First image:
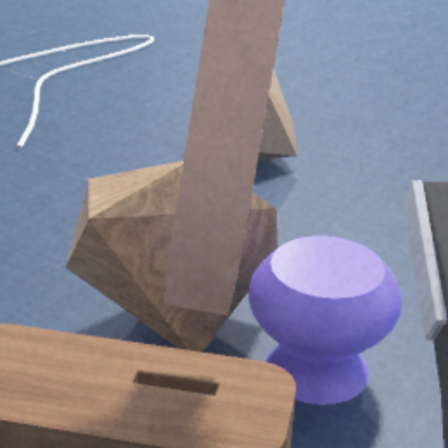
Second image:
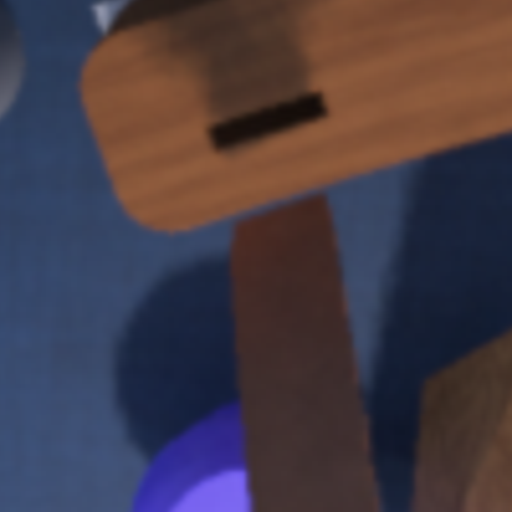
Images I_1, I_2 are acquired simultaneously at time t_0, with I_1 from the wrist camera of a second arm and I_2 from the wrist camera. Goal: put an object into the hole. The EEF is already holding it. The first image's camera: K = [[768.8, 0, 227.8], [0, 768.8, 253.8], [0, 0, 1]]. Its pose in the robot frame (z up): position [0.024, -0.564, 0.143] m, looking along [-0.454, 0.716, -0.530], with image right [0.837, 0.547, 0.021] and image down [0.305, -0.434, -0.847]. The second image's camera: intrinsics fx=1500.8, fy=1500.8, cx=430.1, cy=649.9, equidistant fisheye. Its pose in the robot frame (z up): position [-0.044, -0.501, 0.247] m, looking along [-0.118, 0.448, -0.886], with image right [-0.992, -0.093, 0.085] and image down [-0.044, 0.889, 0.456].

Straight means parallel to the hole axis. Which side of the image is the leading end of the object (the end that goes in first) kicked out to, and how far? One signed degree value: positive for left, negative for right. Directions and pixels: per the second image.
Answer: 2°
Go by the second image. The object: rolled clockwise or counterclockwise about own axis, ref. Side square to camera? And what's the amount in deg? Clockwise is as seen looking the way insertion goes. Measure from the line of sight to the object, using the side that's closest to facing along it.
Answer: counterclockwise, 16 degrees
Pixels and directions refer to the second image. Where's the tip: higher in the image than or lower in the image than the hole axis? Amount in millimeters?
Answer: lower, 9 mm
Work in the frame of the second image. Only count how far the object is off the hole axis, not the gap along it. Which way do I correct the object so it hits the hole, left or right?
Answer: left
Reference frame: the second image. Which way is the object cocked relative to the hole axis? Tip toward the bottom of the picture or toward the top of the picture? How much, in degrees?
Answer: up, 20 degrees
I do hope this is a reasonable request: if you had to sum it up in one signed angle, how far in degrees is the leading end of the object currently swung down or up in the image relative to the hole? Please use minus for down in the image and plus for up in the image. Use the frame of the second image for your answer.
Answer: +20°
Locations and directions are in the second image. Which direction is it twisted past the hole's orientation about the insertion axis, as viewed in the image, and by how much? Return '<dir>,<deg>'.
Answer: counterclockwise,4
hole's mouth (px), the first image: (175, 382)
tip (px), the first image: (196, 309)
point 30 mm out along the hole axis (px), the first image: (177, 238)
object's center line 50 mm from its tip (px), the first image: (239, 45)
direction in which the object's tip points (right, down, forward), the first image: [-0.17, 0.98, 0.14]
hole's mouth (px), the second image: (267, 121)
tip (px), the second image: (279, 208)
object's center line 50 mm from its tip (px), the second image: (310, 486)
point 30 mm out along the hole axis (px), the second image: (269, 174)
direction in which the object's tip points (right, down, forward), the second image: [-0.14, -0.79, 0.60]
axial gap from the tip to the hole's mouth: 11 mm
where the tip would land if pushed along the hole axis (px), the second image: (277, 187)
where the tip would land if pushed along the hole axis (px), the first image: (194, 356)
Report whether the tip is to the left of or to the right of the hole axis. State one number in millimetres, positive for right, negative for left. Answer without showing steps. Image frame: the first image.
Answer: 4
